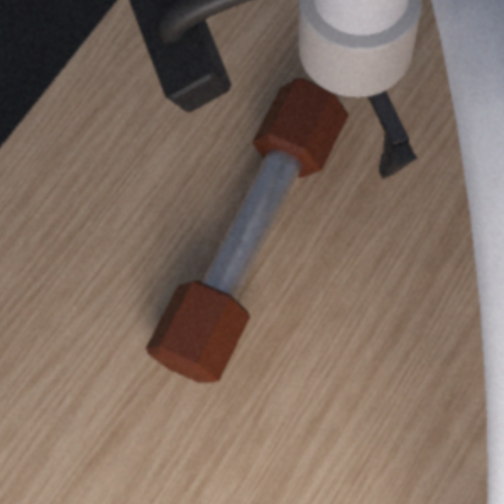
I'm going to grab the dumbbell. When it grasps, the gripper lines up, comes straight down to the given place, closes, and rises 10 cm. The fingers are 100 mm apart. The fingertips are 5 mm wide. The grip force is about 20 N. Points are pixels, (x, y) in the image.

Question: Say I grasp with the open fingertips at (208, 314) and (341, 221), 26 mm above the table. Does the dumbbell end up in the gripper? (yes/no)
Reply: no
